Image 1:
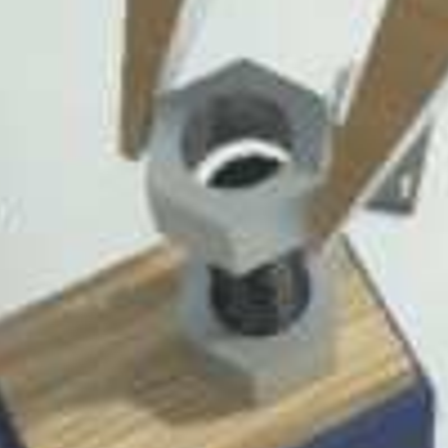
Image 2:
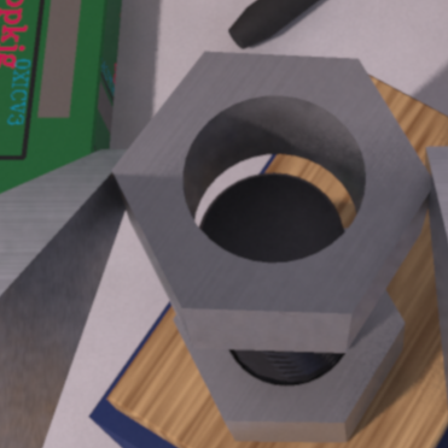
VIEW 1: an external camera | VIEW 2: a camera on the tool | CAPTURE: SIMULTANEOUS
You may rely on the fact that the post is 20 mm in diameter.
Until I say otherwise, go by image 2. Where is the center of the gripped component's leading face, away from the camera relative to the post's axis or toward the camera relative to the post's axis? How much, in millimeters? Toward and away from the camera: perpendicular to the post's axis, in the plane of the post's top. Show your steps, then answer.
Image 2: lower end at (276, 228), post at (270, 238)
Image 1: lower end at (245, 189), post at (251, 195)
Let g be the gap along the axis, d the offset away from image 2's camera, and s the offset to the right in image 2
s ≈ 1.1 mm
In image 2 it looks 1.0 mm out along the axis: 0.35 g + 0.94 d - 0.01 s = 1.0
In image 1 it looks 1.4 mm out along the axis: 0.49 g - 0.8 d + 0.36 s = 1.4
Solving: g = 2.4 mm, d = 0.2 mm
Final answer: 0.2 mm away
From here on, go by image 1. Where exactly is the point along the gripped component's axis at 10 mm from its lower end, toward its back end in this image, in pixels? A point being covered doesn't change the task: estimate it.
(240, 160)
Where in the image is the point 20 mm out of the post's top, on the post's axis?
(247, 141)
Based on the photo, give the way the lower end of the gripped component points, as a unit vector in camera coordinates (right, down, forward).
[0.01, 0.68, 0.73]
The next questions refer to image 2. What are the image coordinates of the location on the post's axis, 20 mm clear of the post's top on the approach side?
(256, 178)
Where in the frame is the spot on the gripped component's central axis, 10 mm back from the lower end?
(275, 199)
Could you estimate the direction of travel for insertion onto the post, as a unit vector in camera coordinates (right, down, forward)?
[-0.02, 0.41, 0.91]
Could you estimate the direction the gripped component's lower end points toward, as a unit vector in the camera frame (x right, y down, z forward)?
[-0.08, 0.41, 0.91]
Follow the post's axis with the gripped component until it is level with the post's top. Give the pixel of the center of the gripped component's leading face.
(277, 235)
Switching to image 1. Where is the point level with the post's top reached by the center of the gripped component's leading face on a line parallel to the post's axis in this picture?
(246, 195)
